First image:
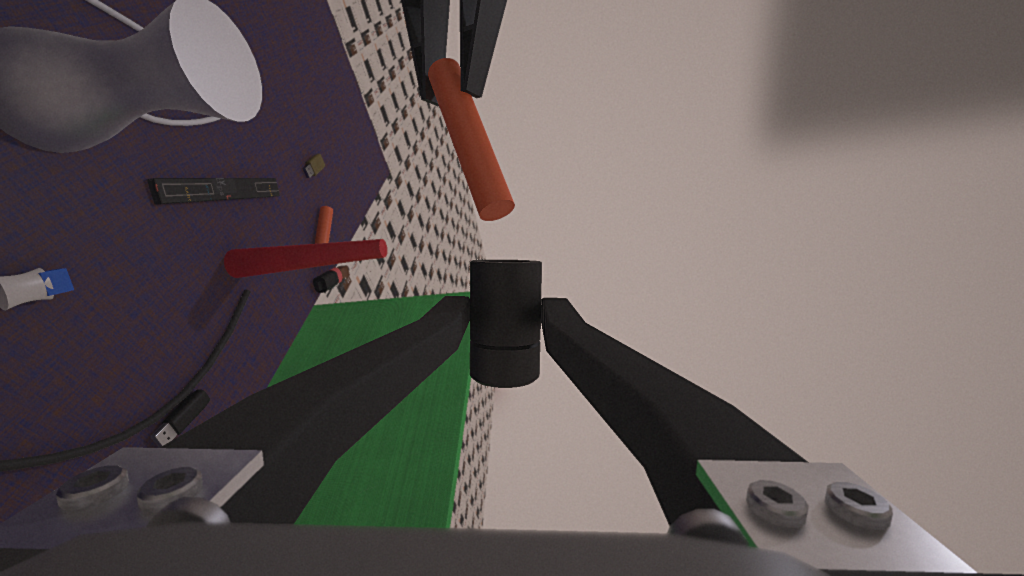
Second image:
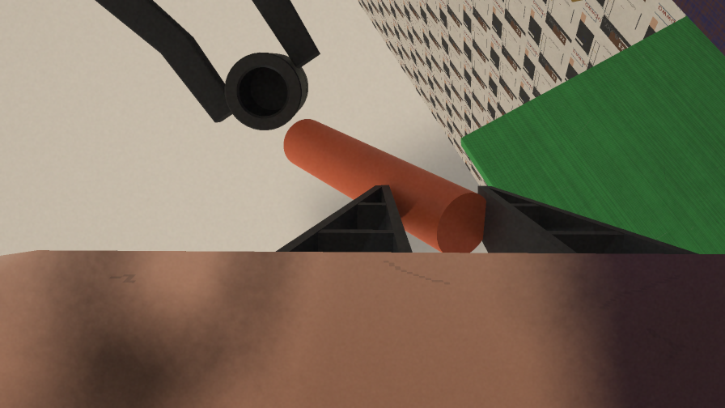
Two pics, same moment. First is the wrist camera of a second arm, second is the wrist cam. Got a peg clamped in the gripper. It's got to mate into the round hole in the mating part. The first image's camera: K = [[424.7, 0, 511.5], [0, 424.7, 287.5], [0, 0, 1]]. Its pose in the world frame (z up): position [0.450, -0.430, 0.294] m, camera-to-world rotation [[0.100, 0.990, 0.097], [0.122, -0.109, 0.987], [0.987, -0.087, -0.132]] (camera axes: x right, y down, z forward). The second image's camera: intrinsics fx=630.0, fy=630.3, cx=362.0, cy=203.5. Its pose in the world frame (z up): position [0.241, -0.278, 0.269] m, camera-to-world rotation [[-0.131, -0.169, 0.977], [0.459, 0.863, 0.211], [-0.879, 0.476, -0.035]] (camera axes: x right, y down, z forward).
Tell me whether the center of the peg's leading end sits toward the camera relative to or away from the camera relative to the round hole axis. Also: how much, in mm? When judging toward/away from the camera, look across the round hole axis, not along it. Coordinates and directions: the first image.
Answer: Away, 20.4 mm
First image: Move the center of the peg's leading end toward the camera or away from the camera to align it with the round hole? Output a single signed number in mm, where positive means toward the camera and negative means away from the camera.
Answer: +20.4
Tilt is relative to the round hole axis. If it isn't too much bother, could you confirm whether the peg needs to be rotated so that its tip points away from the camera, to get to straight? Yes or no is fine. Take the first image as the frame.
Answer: Yes
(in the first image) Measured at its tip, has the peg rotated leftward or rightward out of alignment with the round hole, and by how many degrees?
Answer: Rightward, 19°
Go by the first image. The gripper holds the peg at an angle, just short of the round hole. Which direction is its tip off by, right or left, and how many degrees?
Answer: Right, 19 degrees
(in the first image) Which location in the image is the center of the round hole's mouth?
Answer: (506, 261)
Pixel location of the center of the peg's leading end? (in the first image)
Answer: (497, 210)
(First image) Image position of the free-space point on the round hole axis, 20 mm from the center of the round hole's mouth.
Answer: (506, 203)
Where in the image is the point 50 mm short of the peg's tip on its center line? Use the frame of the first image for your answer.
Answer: (460, 113)
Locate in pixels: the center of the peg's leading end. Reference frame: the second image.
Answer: (305, 142)
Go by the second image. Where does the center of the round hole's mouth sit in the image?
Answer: (263, 92)
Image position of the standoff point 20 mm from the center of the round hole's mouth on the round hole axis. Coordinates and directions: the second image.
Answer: (254, 95)
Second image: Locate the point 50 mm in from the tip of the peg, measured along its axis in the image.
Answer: (399, 192)
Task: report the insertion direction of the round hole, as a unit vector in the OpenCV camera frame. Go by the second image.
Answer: [-0.03, -0.22, 0.97]
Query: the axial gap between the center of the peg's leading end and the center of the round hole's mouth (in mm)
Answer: 18.9 mm
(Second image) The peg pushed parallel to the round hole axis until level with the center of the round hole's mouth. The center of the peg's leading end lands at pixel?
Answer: (308, 135)
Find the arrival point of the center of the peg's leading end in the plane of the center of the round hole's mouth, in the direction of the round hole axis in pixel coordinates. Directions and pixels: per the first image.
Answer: (496, 258)
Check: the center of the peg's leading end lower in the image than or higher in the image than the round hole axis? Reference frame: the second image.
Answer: Lower
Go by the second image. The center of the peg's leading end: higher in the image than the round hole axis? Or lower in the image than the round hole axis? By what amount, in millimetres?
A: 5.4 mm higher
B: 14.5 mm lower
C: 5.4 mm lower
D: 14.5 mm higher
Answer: B
